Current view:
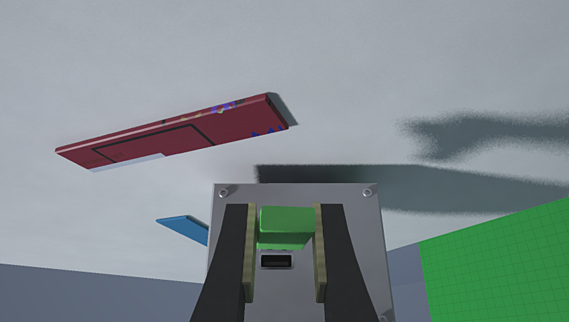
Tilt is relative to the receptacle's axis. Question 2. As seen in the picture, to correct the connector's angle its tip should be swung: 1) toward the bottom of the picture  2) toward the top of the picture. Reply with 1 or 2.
1
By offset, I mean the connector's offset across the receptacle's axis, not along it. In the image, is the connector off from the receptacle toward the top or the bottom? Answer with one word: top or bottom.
top
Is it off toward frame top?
Yes
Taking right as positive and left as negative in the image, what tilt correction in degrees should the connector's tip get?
7°
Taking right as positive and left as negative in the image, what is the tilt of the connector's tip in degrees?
-7°
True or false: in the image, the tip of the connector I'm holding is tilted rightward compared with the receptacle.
False
